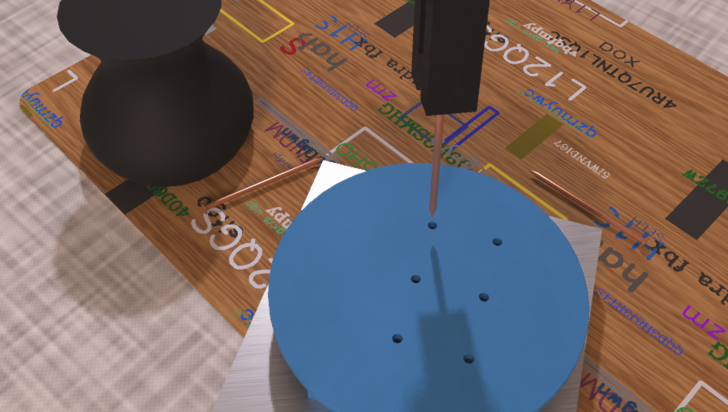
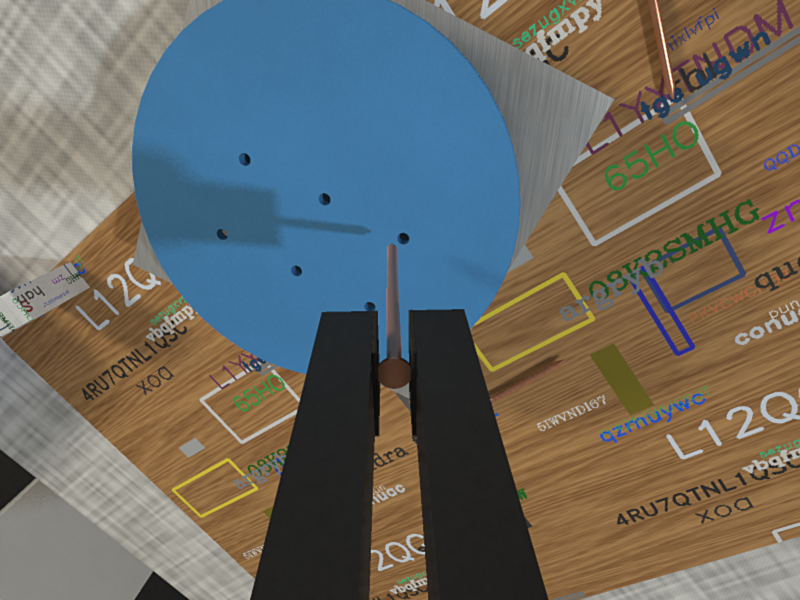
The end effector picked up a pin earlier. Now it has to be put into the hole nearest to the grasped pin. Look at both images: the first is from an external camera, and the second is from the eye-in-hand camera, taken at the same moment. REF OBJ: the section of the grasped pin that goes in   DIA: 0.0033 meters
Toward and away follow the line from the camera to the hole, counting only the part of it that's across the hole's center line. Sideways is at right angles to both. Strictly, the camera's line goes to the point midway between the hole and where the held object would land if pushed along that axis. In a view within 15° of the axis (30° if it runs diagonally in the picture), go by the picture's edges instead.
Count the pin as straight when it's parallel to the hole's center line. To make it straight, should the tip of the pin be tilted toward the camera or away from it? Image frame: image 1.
The tip should be tilted 11° away from the camera.

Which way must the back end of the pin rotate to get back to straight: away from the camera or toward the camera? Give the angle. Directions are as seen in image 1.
Toward the camera, 11°

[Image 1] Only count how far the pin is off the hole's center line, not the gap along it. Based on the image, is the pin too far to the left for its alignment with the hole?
Yes

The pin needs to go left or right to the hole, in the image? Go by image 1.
Right

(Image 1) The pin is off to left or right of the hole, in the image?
Left

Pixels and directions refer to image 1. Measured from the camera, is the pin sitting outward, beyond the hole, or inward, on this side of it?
Inward

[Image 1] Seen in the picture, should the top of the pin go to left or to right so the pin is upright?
right

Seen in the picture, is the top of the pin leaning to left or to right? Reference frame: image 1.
left
